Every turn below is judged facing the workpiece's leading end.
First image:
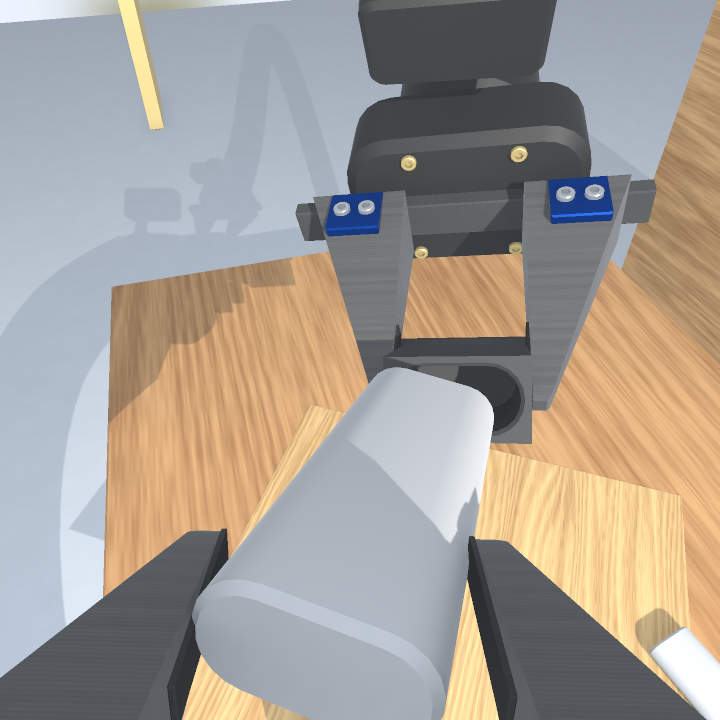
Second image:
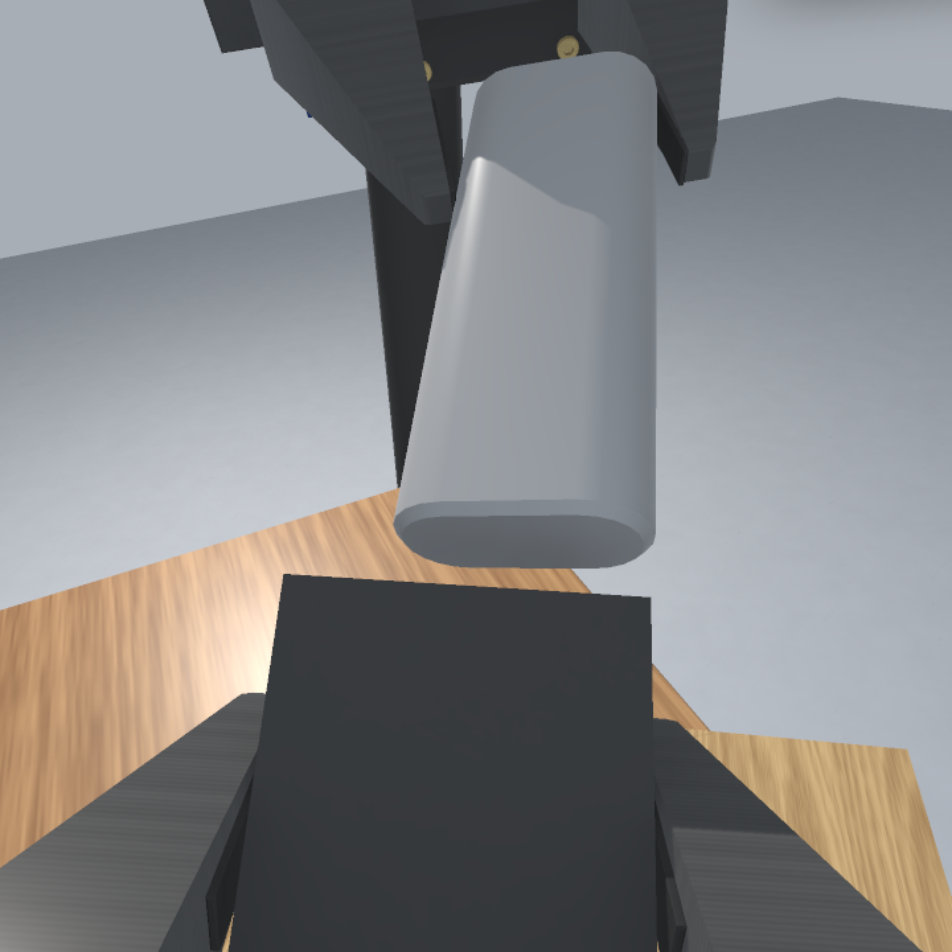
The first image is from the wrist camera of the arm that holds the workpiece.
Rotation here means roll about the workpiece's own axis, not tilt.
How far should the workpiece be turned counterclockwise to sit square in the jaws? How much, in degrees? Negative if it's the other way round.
-10
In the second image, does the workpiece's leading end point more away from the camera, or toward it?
toward
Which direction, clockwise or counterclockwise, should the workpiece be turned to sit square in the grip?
clockwise
